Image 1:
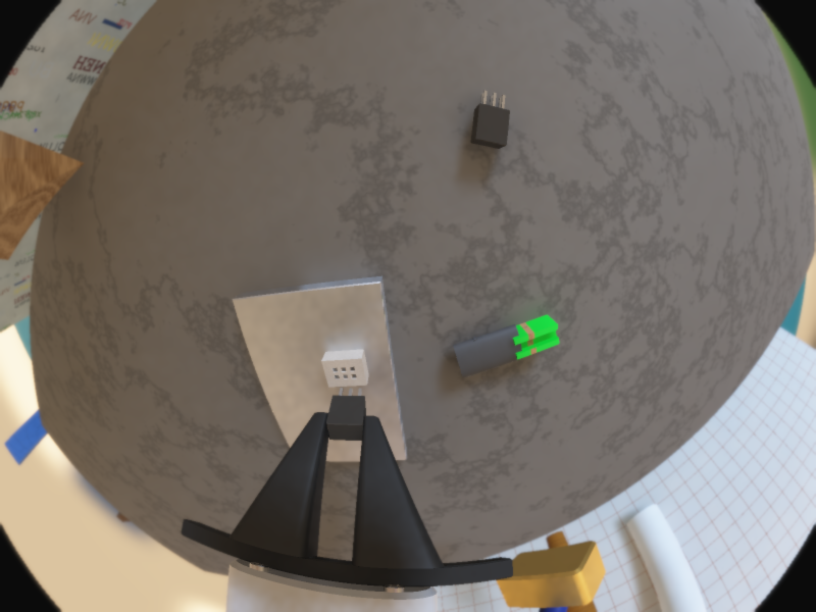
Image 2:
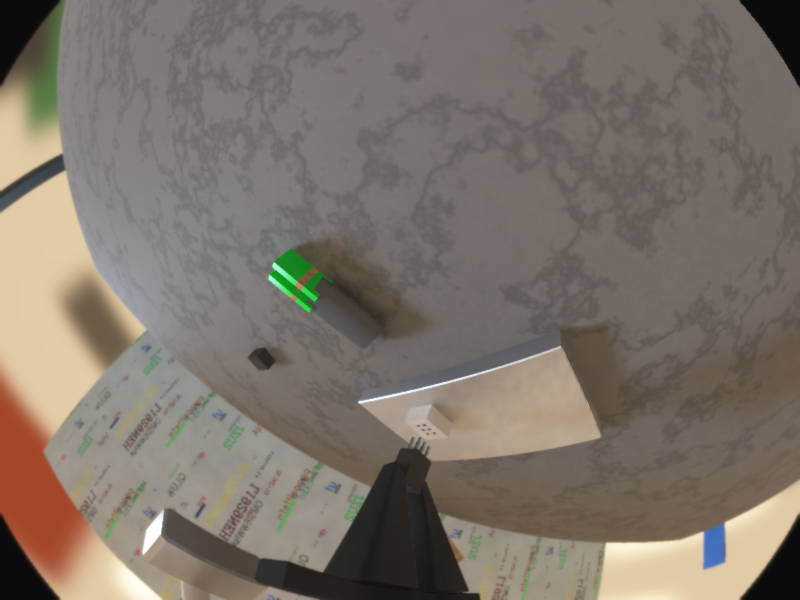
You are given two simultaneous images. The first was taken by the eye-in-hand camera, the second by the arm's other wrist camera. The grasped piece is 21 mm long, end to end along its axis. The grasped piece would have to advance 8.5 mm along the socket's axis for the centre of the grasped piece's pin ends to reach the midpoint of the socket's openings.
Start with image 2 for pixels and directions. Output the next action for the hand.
Swing the grasped piece's rear end 2.6° away from the viewer, pivoting on its tip. Turn it 7.1° anticlockwise, as seen from its rear end. Shift the grasped piece 5 mm away from the viewer. Then guide it straight in.
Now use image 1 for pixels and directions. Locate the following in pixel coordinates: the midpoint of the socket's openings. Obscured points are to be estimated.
(344,373)
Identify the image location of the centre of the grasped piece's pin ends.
(351,392)
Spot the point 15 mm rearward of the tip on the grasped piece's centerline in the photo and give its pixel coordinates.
(347,420)
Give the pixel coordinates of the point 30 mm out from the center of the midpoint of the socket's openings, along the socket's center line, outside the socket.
(328,426)
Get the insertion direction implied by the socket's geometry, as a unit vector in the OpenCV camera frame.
[-0.02, -0.36, 0.93]
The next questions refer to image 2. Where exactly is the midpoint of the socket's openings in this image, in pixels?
(426,430)
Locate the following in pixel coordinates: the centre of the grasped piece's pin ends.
(421,442)
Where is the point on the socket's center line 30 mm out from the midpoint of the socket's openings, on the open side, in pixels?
(403,492)
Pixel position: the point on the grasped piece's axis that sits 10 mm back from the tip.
(413,463)
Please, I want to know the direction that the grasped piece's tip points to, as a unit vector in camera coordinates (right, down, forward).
[0.36, -0.53, 0.77]
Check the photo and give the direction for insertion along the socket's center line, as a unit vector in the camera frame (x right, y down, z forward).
[0.34, -0.58, 0.74]
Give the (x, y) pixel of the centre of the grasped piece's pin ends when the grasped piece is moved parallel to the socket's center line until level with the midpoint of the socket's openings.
(427,425)
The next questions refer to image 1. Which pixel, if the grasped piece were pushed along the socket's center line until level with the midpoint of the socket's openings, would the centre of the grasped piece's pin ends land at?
(354,379)
